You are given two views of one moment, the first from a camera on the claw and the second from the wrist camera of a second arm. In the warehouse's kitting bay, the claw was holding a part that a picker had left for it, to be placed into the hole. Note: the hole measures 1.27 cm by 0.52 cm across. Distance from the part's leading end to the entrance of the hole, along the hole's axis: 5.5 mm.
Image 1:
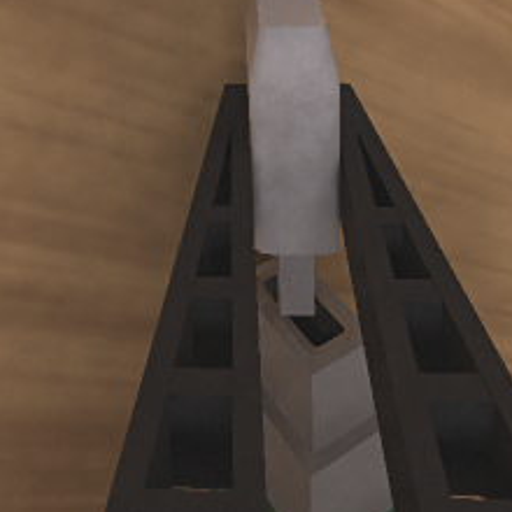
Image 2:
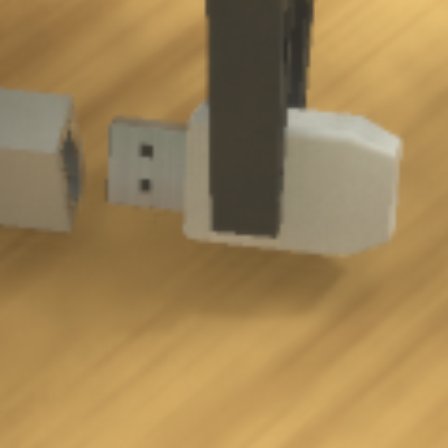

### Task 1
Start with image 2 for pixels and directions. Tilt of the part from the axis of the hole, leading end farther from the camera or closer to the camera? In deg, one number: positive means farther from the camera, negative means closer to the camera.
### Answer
0
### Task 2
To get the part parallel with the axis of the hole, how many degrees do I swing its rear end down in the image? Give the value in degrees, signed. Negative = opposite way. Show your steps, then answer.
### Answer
Leading end at [111, 159]
30 mm back along its center line: [317, 182]
If it were straight, that would be at [317, 182]
The difference has a component of 0.0 px down in the image
At about 7.07 px/mm, that's 0.0 / 7.07 = 0.0 mm
Its rear end leans asin(0.0 / 30) = 0° that way
=> 0
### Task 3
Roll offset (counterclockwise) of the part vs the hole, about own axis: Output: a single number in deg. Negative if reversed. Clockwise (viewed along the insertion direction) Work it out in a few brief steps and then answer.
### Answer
Across its leading end, its midline runs from [110, 198] to [112, 119]
Matched to the hole, that would run from [115, 185] to [106, 132]
So it's rolled about 32° clockwise
=> -32
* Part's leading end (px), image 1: [293, 279]
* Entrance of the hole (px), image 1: [301, 306]
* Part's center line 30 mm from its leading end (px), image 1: [289, 81]
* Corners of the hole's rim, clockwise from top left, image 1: [259, 282], [288, 267], [346, 331], [315, 349]
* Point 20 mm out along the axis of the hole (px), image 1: [299, 181]
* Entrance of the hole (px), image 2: [71, 165]
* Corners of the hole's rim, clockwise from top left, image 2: [70, 122], [81, 179], [72, 206], [61, 150]
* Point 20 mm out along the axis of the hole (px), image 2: [207, 180]
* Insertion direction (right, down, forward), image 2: [-0.98, -0.12, 0.13]
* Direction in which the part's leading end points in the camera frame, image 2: [-0.98, -0.12, 0.13]
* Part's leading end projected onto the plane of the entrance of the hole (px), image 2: [73, 155]
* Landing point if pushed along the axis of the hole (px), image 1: [294, 313]
